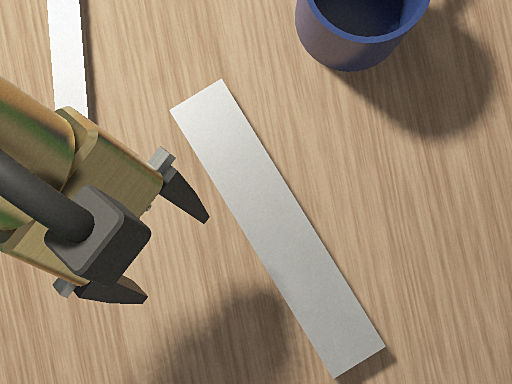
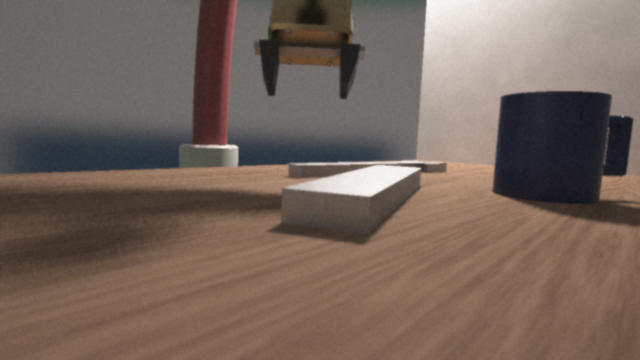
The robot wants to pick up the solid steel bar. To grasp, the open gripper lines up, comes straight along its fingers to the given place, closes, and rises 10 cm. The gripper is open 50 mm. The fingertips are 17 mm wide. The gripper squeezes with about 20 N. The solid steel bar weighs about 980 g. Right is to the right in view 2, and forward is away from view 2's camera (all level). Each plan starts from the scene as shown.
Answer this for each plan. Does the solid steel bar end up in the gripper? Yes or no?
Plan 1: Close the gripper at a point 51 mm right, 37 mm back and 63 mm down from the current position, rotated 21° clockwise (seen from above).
Yes
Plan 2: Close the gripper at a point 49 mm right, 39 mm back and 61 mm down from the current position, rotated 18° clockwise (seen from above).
Yes
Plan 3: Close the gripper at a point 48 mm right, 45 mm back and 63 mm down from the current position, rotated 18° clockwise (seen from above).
Yes
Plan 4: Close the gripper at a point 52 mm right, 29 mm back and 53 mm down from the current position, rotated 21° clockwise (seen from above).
No
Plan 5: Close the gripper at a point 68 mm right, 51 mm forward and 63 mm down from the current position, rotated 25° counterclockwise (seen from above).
No
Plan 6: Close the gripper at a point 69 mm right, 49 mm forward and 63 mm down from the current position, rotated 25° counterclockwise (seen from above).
No
